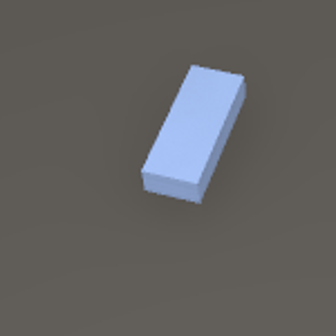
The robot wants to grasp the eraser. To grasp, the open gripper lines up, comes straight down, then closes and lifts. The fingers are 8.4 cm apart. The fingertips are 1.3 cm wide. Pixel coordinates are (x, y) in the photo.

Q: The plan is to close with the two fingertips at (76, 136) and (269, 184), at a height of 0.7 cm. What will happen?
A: It's held firmly, and lifts cleanly.
